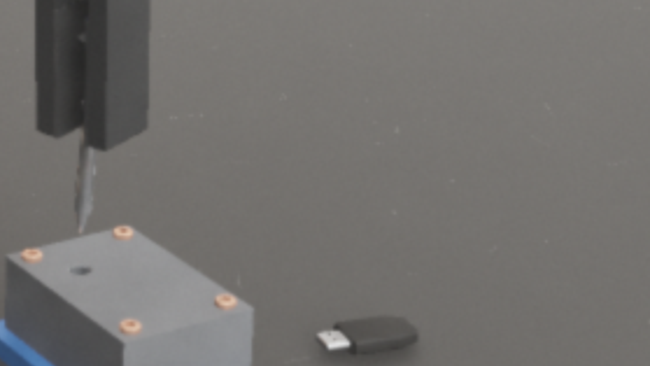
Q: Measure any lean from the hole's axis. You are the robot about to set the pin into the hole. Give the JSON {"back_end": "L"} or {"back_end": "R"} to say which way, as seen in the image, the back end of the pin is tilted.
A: {"back_end": "R"}

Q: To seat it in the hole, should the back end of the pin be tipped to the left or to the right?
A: left
